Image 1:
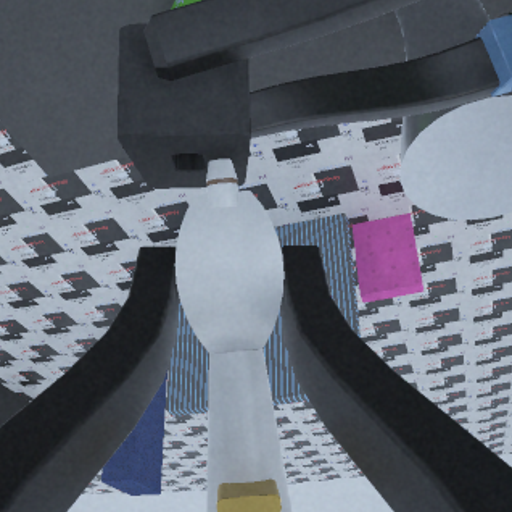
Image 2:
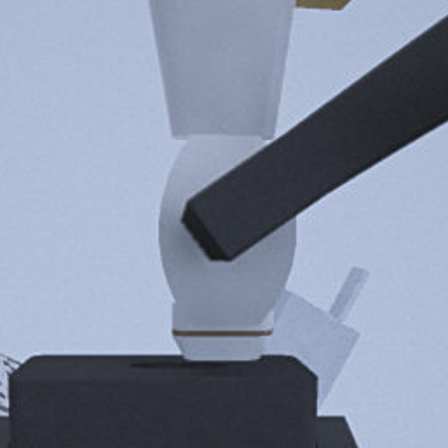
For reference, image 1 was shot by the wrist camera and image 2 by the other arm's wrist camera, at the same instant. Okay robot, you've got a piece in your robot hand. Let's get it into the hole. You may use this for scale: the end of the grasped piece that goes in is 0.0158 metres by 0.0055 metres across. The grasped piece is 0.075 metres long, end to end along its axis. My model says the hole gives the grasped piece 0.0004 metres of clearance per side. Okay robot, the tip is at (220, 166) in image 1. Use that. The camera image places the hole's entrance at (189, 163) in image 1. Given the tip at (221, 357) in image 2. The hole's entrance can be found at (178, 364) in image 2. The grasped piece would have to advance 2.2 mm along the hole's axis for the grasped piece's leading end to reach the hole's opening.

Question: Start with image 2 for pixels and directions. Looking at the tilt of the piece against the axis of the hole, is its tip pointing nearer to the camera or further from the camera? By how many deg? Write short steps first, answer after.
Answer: If it were straight, the piece would be seen about 81° from end-on
It's seen about 77° from end-on
Its tail end leans 81 - 77 = 4° nearer to the camera, so its tip points further from the camera
So: further, 4°
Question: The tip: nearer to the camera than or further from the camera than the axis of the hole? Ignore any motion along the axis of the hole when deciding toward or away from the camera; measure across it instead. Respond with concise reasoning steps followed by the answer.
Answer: Image 2: tip at (221, 357), hole at (178, 364)
Image 1: tip at (220, 166), hole at (189, 163)
Let g be the gap along the axis, d the offset away from image 2's camera, and s the offset to the right in image 2
s ≈ 7.1 mm
In image 2 it looks 1.2 mm out along the axis: 0.99 g + 0.17 d - 0.01 s = 1.2
In image 1 it looks 5.9 mm across the axis (right is positive): -1.0 d = 5.9
Solving: g = 2.3 mm, d = -5.9 mm
So: nearer
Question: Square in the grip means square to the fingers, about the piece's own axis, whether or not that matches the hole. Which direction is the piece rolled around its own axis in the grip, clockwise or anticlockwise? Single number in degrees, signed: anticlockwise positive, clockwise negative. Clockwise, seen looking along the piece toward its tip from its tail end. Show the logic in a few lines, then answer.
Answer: Across its tip, its midline runs from (184, 357) to (259, 357)
Square in the fingers, that would run from (184, 357) to (259, 357)
So it's rolled about 0°
So: 0
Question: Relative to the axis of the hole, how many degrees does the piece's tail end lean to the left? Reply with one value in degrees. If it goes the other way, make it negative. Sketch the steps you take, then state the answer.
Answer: Tip at (221, 357)
50 mm back along its center line: (221, 37)
If it were straight, that would be at (222, 42)
The difference has a component of 0.9 px to the left
At about 6.45 px/mm, that's 0.9 / 6.45 = 0.1 mm
Its tail end leans asin(0.1 / 50) = 0° that way
So: 0
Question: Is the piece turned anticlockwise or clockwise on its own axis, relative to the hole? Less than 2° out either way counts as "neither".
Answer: neither
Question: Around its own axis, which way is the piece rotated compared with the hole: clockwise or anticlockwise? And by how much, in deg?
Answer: 0°
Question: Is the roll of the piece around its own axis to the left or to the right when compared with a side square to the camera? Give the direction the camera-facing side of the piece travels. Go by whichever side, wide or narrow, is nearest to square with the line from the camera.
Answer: right
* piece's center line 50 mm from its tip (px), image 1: (242, 433)
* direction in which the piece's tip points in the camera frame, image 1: [-0.08, -0.99, 0.13]
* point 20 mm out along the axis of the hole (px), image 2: (178, 243)
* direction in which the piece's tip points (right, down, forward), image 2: [0.01, 0.97, 0.24]
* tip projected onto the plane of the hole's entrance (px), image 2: (221, 371)
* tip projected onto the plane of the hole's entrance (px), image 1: (220, 154)
